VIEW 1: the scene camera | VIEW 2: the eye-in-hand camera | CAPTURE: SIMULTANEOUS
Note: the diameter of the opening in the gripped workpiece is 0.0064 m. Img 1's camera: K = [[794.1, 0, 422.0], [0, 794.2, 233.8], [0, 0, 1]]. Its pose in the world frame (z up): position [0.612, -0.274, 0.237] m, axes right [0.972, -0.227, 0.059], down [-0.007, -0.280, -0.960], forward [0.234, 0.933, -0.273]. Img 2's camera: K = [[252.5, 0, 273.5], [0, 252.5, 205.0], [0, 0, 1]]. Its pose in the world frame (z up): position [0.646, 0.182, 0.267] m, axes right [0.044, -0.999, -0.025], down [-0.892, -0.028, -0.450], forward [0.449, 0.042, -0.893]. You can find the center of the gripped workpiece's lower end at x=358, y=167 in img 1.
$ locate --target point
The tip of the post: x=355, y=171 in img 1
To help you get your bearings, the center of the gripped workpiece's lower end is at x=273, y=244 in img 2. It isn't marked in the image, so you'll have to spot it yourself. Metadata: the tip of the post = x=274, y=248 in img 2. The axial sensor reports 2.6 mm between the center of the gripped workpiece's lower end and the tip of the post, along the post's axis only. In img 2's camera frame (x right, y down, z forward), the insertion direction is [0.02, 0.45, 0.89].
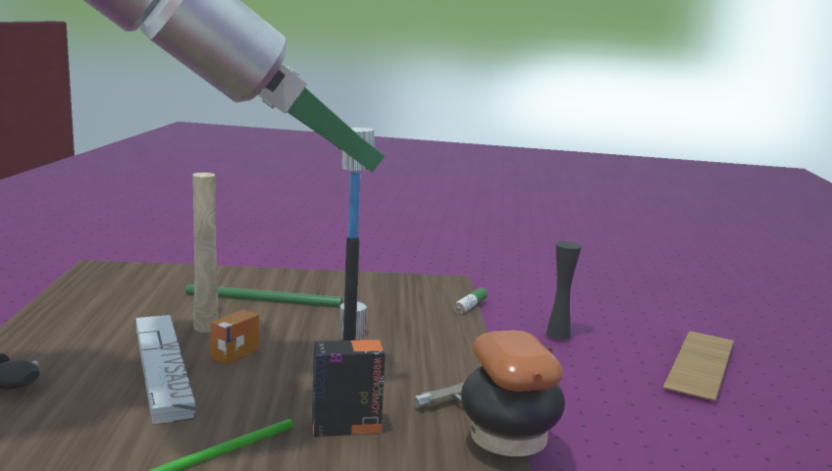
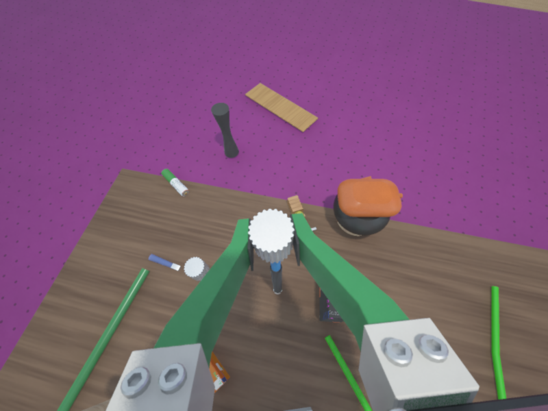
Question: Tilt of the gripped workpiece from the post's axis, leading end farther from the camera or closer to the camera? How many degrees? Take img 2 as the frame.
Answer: 2.4° farther
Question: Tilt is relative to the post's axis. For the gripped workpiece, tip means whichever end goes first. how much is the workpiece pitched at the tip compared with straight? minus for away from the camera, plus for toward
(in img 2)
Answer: -2.4°
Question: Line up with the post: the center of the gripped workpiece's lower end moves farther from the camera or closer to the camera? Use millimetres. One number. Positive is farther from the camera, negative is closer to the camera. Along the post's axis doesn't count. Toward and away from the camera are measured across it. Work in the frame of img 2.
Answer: -1.6
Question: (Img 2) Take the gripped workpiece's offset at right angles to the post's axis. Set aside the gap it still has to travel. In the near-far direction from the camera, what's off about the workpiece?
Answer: It's too far from the camera.
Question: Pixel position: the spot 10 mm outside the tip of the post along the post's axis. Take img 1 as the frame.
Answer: x=356, y=155
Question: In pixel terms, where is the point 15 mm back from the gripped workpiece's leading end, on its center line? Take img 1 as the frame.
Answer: x=357, y=142
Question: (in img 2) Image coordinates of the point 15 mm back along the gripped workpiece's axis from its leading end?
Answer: x=272, y=235
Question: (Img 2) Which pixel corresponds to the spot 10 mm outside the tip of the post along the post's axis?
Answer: x=274, y=242
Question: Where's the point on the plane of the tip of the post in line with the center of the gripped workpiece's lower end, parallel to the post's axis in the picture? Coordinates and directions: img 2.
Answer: x=273, y=245
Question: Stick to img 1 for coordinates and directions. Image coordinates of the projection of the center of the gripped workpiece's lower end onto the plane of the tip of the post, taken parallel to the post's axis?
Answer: x=357, y=171
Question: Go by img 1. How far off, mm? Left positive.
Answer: -1.4 mm
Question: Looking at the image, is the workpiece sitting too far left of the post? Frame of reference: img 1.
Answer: No
